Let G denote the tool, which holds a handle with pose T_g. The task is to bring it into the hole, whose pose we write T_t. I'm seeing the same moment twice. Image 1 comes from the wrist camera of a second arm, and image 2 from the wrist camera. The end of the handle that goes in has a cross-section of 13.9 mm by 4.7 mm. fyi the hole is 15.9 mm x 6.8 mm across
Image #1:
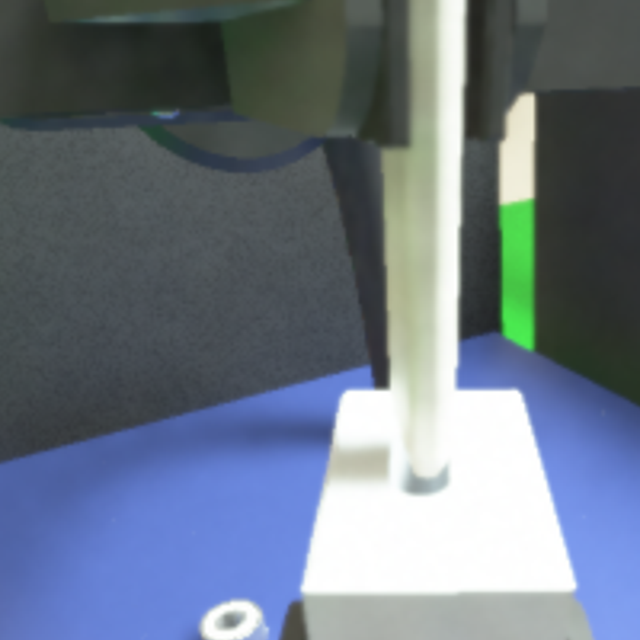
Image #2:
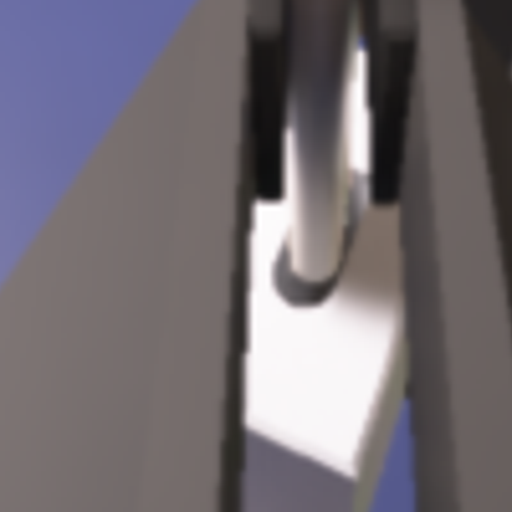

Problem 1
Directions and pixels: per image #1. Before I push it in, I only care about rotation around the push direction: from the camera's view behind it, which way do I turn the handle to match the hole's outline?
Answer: Clockwise
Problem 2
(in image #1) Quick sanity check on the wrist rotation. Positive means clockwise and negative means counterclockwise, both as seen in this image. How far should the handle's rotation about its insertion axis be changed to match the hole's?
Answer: 12.8°
